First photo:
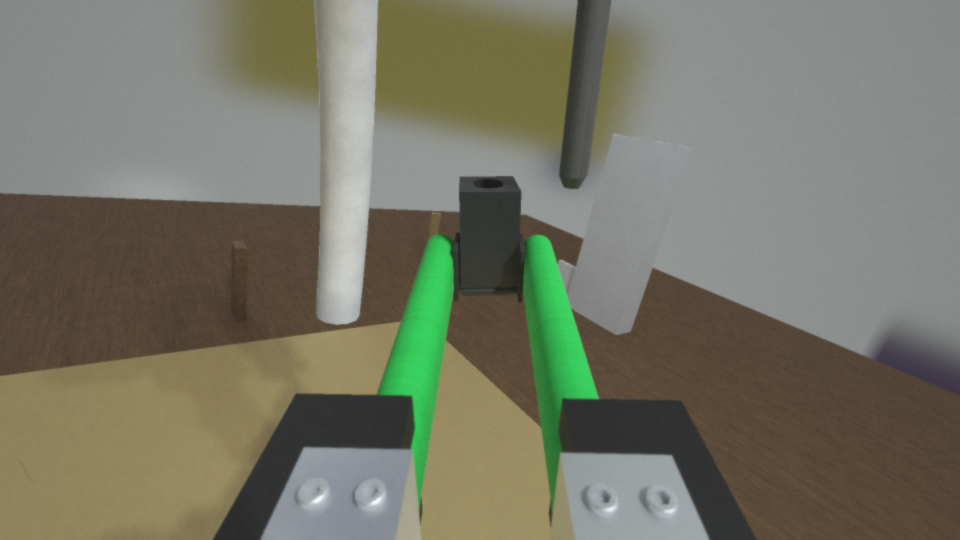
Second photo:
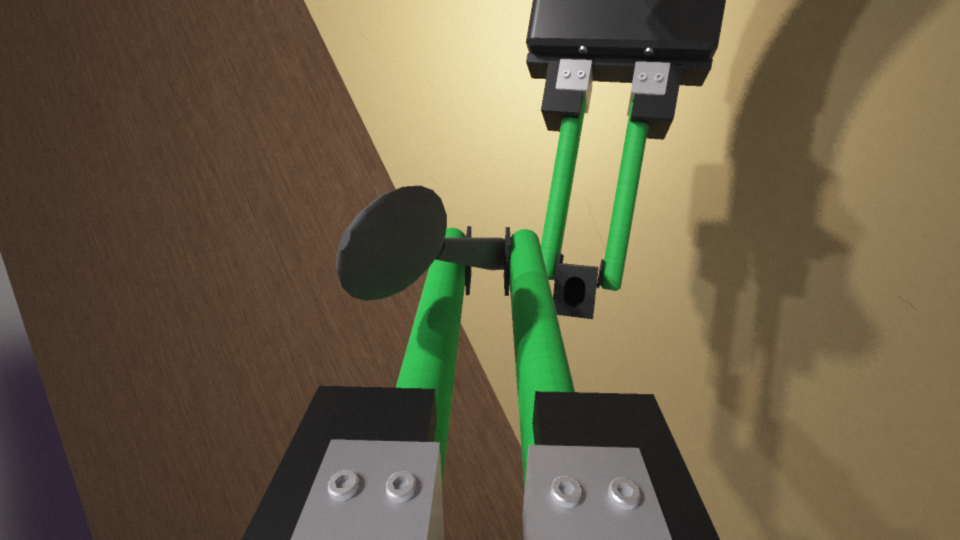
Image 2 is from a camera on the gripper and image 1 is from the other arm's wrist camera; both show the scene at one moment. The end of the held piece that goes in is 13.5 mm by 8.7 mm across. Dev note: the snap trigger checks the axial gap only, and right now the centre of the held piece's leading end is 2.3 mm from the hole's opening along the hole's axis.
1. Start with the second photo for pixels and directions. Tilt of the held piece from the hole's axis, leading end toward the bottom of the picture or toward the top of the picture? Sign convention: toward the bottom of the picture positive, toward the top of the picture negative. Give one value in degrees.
1
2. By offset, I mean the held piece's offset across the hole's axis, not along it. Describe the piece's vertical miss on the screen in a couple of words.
Too far up
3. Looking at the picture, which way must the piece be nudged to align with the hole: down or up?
Down
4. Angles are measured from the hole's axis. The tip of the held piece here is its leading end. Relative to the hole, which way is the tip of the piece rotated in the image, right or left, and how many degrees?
Right, 2 degrees
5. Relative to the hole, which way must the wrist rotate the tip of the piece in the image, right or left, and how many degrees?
Left, 2 degrees
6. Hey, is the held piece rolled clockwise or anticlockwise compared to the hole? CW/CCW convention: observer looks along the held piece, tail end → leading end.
Clockwise
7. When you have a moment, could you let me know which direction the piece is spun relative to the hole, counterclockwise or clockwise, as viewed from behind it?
Clockwise
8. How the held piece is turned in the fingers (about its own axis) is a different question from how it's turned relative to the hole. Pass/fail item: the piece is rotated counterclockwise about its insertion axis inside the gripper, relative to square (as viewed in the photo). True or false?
False
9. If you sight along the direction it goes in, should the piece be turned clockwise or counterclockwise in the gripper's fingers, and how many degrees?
Counterclockwise, 27 degrees
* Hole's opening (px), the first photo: [488, 183]
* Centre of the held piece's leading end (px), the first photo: [572, 186]
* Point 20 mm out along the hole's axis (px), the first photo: [488, 126]
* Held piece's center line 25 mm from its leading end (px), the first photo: [581, 106]
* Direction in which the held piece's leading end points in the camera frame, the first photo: [-0.03, 0.91, 0.42]
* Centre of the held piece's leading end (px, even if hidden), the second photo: [524, 256]
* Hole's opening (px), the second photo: [574, 291]
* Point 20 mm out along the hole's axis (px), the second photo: [571, 295]
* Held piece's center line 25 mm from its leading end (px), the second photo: [513, 255]
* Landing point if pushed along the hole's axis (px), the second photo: [525, 256]
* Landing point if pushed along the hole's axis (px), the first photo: [571, 192]
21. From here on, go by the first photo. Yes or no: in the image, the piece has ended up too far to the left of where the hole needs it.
No
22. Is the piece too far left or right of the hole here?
right
